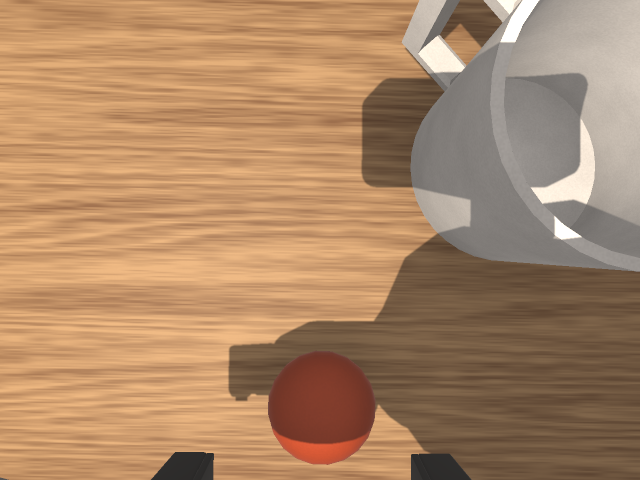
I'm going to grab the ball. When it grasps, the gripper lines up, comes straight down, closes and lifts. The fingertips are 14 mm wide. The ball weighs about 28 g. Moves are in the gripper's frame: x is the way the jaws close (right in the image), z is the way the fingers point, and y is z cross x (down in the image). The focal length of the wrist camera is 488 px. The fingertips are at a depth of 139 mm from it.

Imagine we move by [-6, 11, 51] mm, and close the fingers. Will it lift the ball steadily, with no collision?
No.
